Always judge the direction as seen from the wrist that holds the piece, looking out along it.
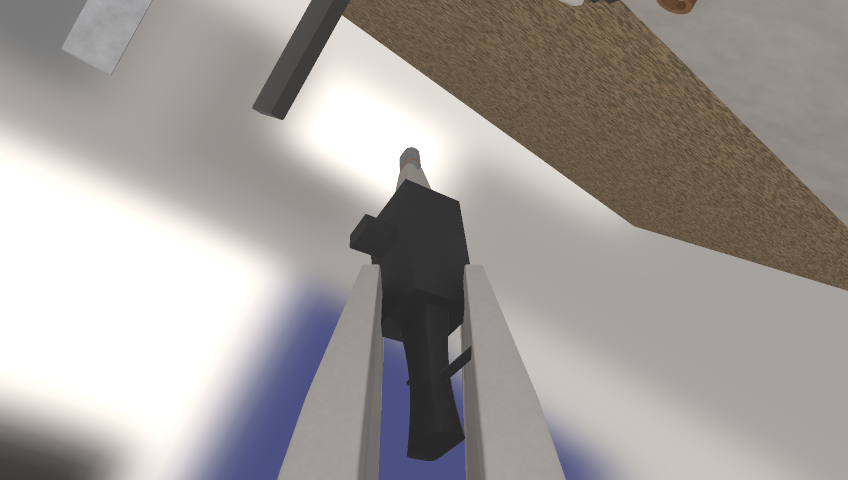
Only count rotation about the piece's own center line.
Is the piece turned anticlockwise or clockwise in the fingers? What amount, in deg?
clockwise, 32°
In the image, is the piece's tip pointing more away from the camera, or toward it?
away
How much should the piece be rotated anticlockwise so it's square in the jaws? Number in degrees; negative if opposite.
32
